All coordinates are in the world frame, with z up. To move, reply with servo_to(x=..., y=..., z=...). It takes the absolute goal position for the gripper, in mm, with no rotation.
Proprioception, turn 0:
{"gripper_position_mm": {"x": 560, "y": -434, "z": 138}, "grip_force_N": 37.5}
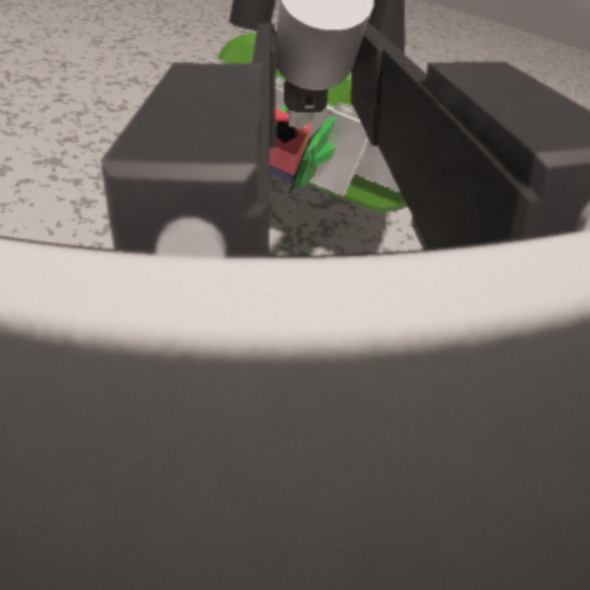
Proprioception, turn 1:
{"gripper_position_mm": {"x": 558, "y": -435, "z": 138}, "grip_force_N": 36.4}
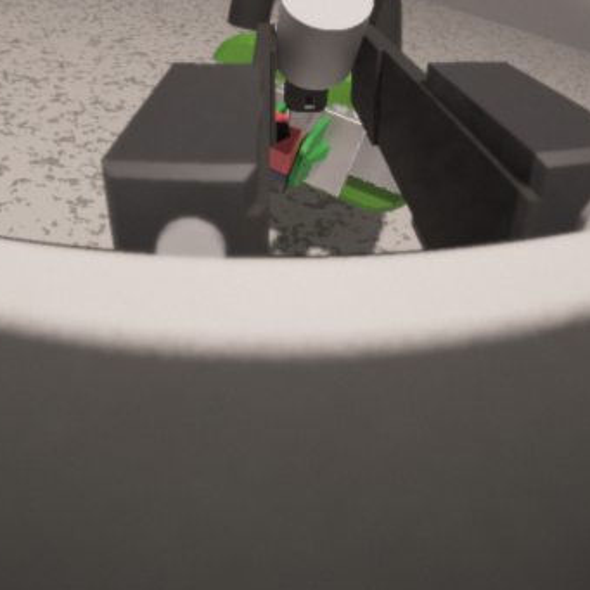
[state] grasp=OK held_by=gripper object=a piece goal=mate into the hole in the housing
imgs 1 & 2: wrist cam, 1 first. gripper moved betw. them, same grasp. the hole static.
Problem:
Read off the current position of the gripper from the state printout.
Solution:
{"x": 558, "y": -435, "z": 138}
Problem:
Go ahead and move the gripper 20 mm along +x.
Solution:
servo_to(x=578, y=-435, z=138)
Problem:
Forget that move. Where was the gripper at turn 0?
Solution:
{"x": 560, "y": -434, "z": 138}
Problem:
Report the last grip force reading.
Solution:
36.4 N
